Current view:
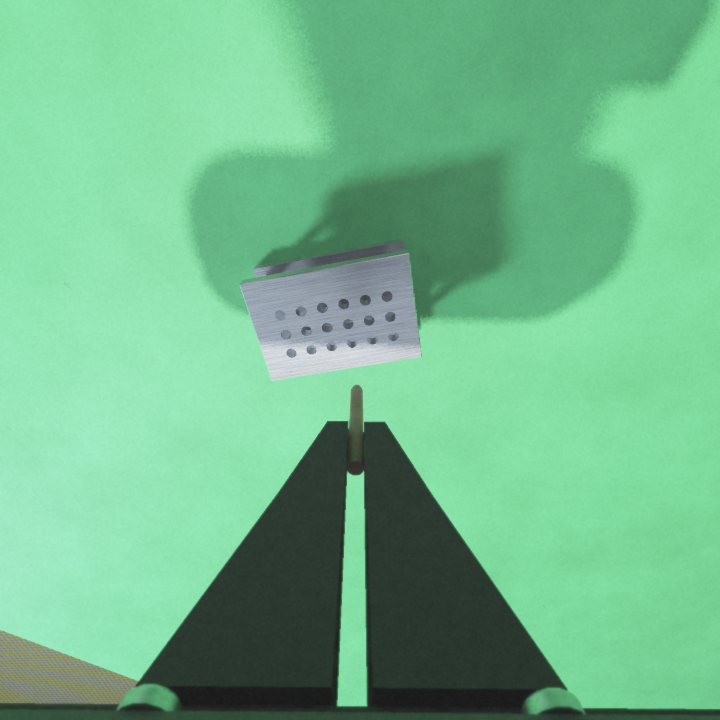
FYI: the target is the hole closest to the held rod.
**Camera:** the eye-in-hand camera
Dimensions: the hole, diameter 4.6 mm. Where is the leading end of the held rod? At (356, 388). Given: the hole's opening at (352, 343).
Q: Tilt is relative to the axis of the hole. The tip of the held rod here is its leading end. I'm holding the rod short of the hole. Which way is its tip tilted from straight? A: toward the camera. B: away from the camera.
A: B

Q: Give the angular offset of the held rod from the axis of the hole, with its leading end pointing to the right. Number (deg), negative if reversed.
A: 0

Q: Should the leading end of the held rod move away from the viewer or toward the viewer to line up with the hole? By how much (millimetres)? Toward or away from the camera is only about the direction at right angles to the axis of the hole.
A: 0.9 mm away

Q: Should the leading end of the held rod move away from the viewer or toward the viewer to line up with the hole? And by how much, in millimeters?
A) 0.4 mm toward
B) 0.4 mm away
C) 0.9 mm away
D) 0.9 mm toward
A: C

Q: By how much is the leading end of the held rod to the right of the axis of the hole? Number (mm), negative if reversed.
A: +2.4

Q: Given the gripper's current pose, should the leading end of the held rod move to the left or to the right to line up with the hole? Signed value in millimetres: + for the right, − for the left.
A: -2.4
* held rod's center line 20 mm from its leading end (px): (356, 415)
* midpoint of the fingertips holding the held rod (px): (356, 432)
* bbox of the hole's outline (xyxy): [346, 338, 357, 347]
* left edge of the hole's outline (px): (346, 342)
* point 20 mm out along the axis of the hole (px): (351, 365)
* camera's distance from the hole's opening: 17.1 cm
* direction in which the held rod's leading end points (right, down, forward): [0.00, -0.34, 0.94]
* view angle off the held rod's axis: 24 degrees
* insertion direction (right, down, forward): [0.00, -0.47, 0.88]
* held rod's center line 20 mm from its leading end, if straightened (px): (356, 423)
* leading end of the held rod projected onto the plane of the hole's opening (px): (357, 341)
